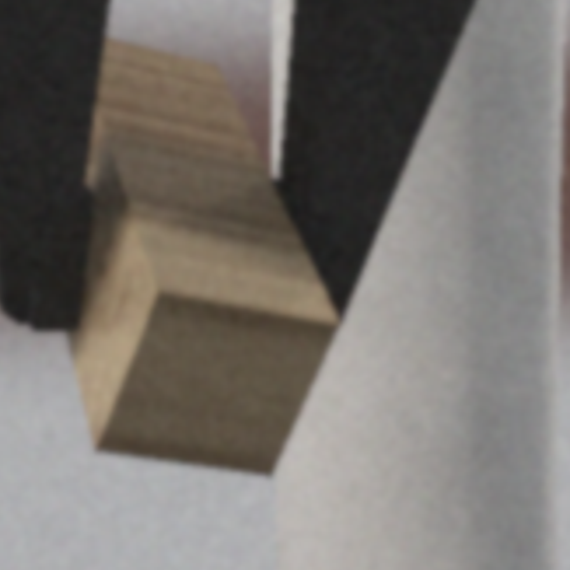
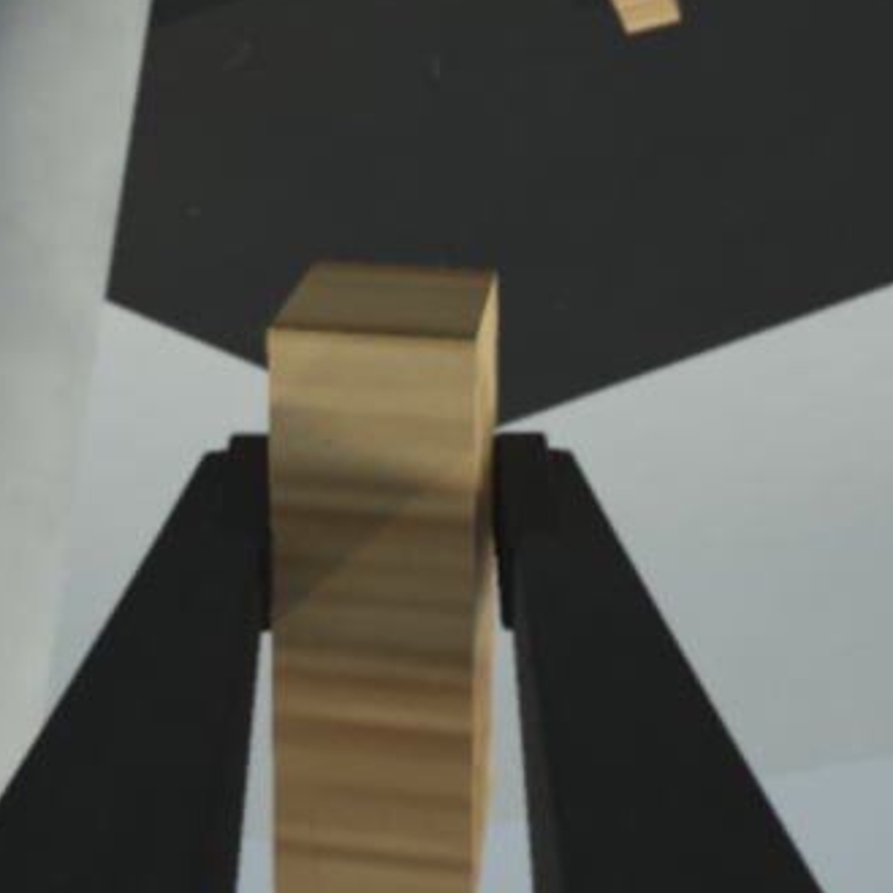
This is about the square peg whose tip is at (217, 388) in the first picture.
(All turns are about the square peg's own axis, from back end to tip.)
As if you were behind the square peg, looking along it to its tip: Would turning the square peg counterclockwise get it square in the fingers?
No
